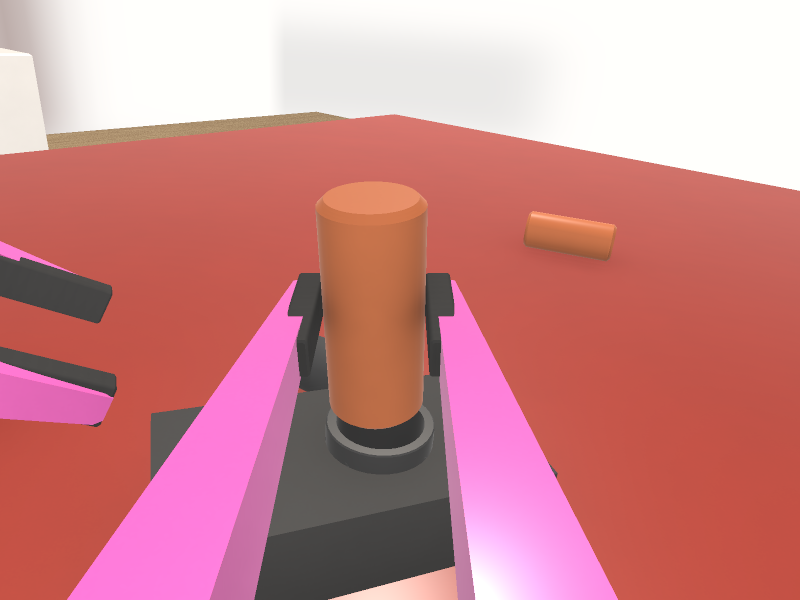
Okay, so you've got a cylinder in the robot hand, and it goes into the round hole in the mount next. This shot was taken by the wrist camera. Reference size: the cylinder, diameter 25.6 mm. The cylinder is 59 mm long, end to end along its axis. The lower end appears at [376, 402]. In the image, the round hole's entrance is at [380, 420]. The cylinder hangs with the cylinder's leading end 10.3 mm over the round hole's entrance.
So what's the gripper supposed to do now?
Tilt the cylinder's tail end 4° right and 4° away from the camera, pivoting on its lower end. Shift the cylinder 2 mm right and 6 mm away from the camera. Then guide it straight in.
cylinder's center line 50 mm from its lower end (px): [372, 234]
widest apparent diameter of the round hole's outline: 88 px
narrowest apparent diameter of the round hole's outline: 54 px
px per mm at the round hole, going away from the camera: 2.1
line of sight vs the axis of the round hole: 53°
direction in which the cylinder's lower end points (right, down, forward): [0.00, 0.87, 0.49]
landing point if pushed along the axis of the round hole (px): [374, 432]
